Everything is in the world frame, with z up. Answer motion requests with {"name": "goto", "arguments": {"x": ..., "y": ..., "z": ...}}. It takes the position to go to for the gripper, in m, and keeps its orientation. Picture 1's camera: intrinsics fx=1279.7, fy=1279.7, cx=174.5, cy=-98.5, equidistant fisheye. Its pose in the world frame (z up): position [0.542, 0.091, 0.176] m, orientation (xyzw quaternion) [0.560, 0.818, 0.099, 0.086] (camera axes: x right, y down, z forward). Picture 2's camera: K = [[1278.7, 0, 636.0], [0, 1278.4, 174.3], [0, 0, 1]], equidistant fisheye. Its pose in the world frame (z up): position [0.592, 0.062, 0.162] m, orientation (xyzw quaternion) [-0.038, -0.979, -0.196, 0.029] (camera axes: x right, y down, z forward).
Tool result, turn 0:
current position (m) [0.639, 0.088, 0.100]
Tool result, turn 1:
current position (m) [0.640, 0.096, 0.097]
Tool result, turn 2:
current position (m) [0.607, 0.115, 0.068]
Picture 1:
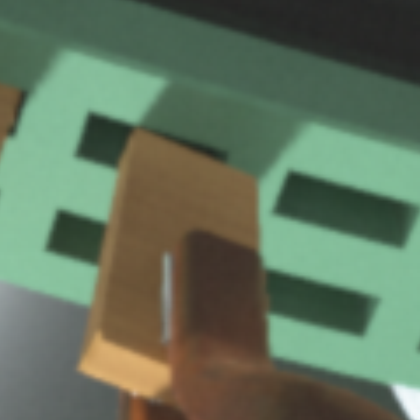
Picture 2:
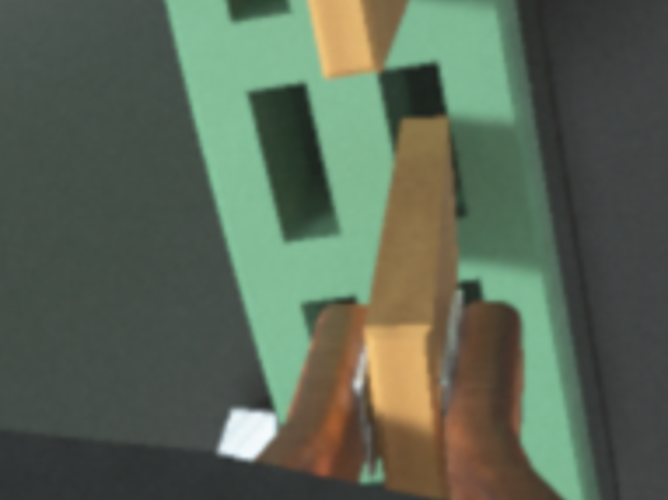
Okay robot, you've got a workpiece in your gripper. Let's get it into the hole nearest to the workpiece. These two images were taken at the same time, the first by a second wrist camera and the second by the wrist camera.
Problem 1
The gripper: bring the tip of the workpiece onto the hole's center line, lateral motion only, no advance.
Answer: {"name": "goto", "arguments": {"x": 0.607, "y": 0.110, "z": 0.068}}

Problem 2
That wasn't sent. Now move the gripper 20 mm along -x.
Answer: {"name": "goto", "arguments": {"x": 0.587, "y": 0.115, "z": 0.068}}
